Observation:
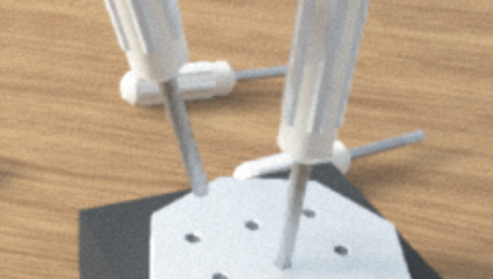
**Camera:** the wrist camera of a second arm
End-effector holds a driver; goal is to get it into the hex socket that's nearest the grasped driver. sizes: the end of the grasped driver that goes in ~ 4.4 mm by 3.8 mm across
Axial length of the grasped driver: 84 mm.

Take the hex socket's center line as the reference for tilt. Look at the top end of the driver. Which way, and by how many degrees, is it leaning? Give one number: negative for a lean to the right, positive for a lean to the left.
+17°
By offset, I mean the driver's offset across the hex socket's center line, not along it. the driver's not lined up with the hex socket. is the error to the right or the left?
to the right
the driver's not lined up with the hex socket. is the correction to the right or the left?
to the left
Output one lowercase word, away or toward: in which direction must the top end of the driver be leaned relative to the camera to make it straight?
away
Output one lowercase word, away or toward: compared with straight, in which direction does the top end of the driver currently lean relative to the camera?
toward
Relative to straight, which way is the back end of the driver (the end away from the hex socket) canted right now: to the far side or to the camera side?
Camera side
